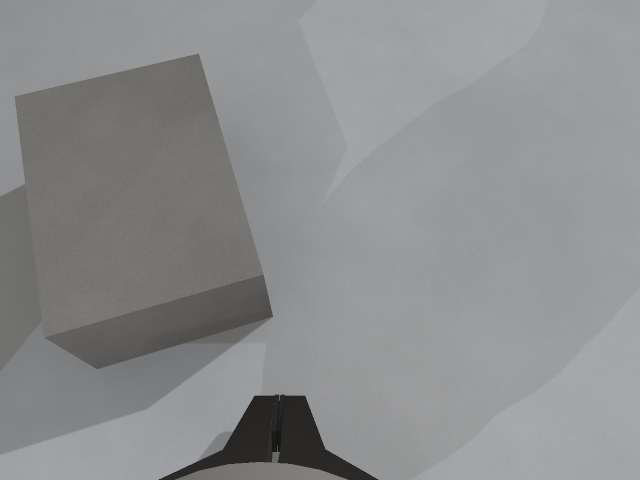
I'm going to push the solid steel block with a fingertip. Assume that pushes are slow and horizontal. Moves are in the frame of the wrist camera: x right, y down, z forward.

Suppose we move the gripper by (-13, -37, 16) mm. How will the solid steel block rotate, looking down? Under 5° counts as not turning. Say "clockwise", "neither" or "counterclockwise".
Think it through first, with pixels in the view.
The push goes from (280, 404) to (244, 276).
In the view, it goes mostly up.
The center of mass is at (148, 210). Projected to the push's height, it's at (156, 224).
The push's line passes right of the center of mass.
Pushing up, right of the center of mass, turns it counterclockwise.
Answer: counterclockwise

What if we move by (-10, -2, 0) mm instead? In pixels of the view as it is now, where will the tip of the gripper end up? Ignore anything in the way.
(246, 398)

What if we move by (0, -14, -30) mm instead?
(271, 381)

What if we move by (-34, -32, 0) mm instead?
(163, 297)
